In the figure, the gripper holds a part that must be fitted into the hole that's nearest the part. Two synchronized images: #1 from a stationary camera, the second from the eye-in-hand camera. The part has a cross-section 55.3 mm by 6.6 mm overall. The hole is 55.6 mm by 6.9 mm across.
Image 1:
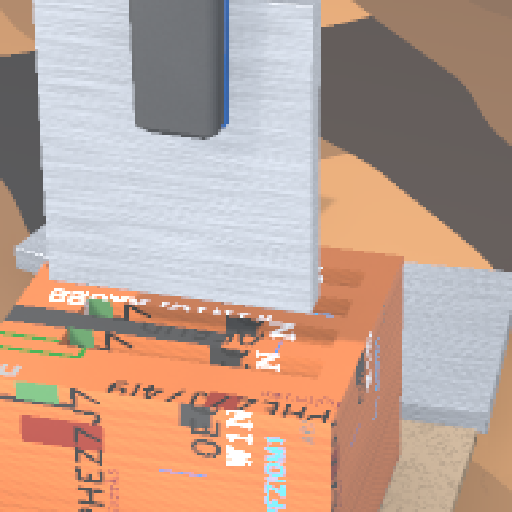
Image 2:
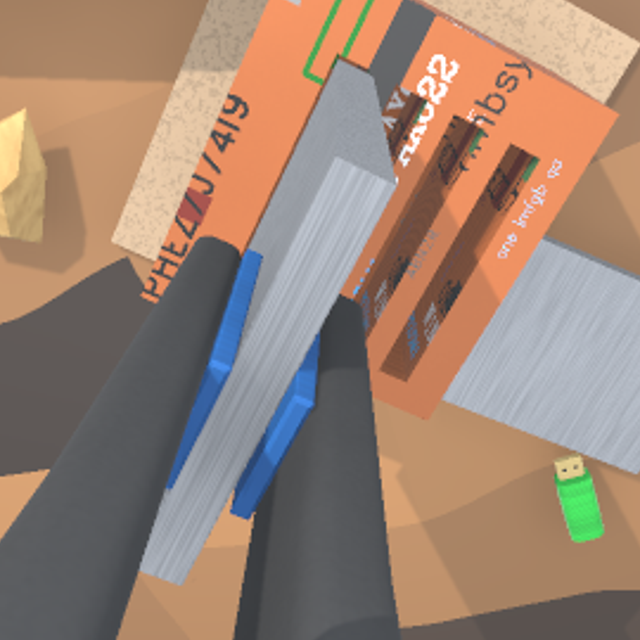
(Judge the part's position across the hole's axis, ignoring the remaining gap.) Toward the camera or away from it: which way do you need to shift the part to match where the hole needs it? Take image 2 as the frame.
Away
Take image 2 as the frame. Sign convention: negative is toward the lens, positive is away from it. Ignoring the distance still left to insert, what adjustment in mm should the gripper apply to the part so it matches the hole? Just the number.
1.2
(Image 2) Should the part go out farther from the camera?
Yes
